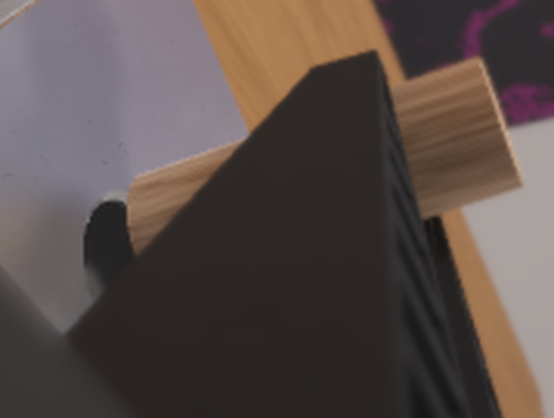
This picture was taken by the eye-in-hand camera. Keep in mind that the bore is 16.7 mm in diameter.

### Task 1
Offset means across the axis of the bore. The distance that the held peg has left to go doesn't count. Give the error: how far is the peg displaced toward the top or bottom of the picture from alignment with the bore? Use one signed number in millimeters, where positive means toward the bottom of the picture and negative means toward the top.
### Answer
-2.6 mm
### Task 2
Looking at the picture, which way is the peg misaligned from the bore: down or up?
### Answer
Up
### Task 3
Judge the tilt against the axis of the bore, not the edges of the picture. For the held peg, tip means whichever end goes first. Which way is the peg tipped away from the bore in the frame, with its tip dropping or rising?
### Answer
dropping
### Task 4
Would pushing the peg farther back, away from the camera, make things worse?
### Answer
No
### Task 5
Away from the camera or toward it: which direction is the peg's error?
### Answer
Toward the camera.
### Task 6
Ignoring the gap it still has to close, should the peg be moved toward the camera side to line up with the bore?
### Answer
No
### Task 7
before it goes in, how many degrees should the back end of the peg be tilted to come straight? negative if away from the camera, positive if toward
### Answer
+2°
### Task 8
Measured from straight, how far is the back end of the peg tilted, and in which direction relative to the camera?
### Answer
2°, away from the camera
